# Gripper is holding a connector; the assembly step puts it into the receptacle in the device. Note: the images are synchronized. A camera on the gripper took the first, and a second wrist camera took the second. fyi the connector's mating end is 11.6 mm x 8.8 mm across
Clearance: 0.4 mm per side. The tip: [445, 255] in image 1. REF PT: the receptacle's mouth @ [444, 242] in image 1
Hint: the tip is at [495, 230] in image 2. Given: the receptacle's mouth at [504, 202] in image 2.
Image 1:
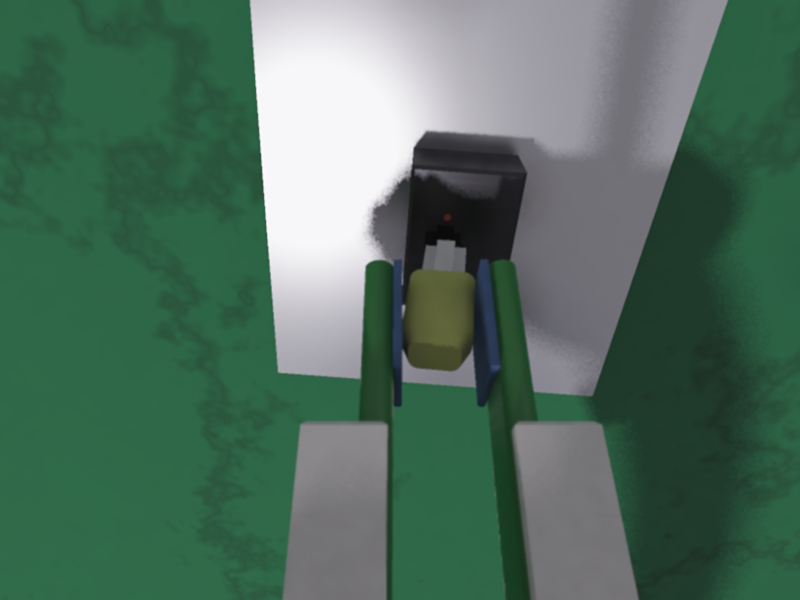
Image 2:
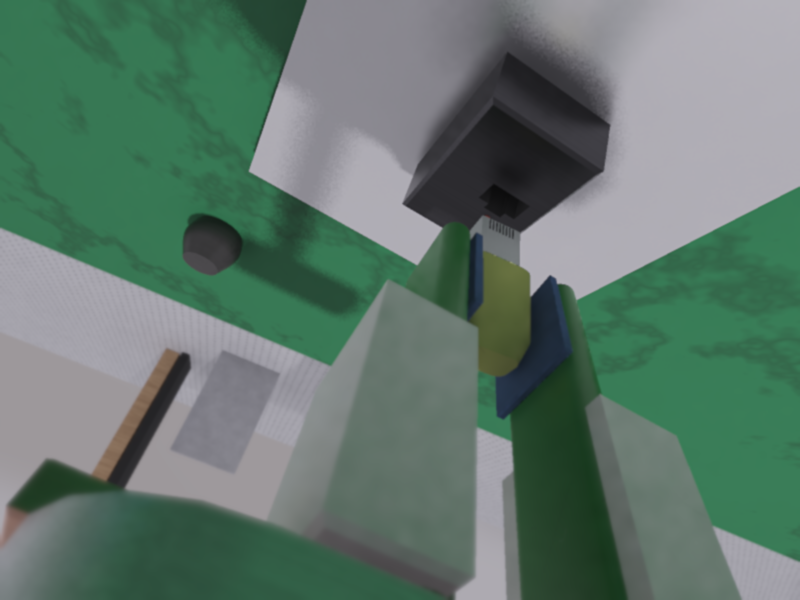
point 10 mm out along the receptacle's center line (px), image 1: [445, 257]
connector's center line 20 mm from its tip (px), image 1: [440, 299]
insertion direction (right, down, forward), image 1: [0.04, -0.53, 0.85]
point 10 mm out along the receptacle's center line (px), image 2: [496, 228]
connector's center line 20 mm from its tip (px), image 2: [491, 287]
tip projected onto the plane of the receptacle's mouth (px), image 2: [502, 203]
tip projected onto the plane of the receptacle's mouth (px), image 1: [444, 240]
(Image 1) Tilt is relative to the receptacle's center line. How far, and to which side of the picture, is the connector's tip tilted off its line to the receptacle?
6° to the right
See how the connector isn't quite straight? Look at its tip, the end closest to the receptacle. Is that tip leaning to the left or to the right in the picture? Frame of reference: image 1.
Right
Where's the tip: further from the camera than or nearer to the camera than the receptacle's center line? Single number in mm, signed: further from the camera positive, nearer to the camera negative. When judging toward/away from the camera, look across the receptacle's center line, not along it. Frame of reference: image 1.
-0.8
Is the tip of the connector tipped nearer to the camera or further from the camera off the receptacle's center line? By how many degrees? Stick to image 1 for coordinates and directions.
8 degrees nearer
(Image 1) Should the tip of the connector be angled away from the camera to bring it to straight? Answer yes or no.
yes
